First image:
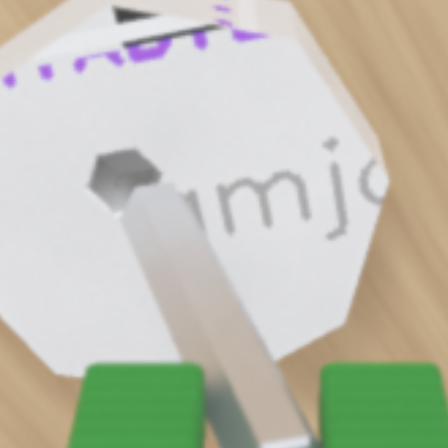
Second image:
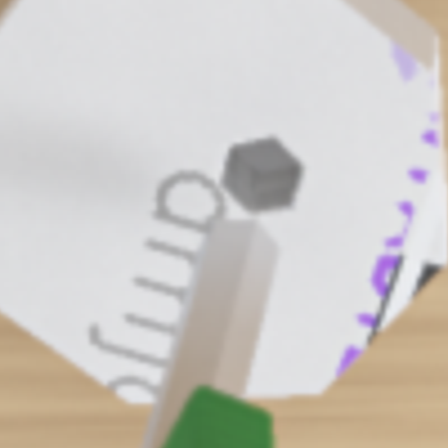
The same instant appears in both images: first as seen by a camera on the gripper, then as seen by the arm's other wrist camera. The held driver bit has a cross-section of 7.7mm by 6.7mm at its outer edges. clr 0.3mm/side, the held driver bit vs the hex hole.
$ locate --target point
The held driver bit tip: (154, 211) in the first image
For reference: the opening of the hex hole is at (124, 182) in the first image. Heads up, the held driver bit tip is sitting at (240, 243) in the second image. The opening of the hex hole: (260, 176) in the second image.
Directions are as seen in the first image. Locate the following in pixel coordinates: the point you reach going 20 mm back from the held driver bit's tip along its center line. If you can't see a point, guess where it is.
(202, 308)
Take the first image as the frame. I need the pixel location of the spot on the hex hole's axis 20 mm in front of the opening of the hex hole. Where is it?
(116, 281)
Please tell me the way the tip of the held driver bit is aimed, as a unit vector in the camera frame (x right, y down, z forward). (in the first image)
[-0.27, -0.57, 0.78]
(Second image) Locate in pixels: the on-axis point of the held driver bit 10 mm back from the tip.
(221, 316)
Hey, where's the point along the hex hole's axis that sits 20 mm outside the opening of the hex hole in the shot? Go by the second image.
(238, 277)
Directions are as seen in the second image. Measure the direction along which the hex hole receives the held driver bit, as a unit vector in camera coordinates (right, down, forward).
[0.11, -0.57, 0.81]
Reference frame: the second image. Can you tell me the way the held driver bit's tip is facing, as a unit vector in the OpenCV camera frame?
[0.18, -0.74, 0.64]
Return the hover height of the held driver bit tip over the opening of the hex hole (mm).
7.4
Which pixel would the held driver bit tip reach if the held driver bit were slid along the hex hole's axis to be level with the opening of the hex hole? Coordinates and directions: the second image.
(248, 207)
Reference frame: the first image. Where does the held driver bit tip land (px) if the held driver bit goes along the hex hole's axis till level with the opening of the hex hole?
(156, 178)
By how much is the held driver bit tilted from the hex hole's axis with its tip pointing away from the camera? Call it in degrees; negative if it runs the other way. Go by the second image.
-14.1
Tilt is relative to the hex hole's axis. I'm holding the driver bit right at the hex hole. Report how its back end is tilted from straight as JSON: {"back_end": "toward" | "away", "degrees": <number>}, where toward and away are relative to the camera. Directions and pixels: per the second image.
{"back_end": "away", "degrees": 14.1}
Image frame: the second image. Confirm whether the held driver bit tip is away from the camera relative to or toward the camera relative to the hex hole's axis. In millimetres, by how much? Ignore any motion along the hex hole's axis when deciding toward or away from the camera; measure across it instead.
3.4 mm away
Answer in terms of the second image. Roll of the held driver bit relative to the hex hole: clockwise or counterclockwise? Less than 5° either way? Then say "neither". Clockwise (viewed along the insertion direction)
Clockwise
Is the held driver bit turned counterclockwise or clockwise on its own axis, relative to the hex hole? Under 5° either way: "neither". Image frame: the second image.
Clockwise
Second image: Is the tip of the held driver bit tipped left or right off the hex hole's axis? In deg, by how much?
1.6° right
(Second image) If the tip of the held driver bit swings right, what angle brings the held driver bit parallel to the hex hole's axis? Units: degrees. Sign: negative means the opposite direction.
-1.6
